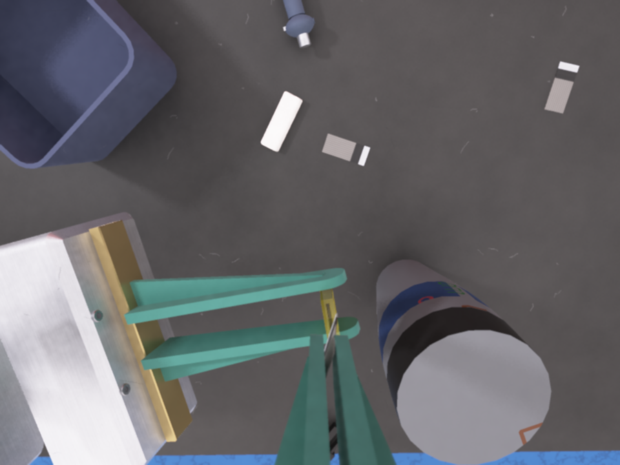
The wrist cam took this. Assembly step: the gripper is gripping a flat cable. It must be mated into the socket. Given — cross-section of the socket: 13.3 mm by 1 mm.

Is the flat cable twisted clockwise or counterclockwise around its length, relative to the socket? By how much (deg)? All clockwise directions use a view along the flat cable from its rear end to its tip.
clockwise, 27°
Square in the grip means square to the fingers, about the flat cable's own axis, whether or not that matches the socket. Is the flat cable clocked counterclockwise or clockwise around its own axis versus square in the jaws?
clockwise
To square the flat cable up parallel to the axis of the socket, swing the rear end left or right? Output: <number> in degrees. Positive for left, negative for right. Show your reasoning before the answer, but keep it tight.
Tip at (331, 330)
30 mm back along its center line: (326, 374)
If it were straight, that would be at (335, 380)
The difference has a component of 8.8 px left
At about 3.85 px/mm, that's 8.8 / 3.85 = 2.3 mm
Its rear end leans asin(2.3 / 30) = 4° that way, so its tip points right
Final answer: -4
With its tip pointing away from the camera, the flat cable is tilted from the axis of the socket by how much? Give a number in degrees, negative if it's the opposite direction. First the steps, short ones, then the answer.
Tip at (331, 330)
30 mm back along its center line: (326, 374)
If it were straight, that would be at (335, 380)
The difference has a component of 6.2 px toward the camera
At about 3.5 px/mm, that's 6.2 / 3.5 = 1.8 mm
Its rear end leans asin(1.8 / 30) = 3° that way, so its tip points away from the camera
Final answer: 3
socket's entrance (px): (330, 321)
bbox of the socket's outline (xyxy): [326, 303, 335, 339]
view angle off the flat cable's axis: 22°
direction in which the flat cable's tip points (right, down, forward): [0.09, -0.15, 0.98]
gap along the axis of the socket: 6.9 mm
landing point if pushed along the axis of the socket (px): (330, 322)
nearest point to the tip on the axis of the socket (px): (331, 330)
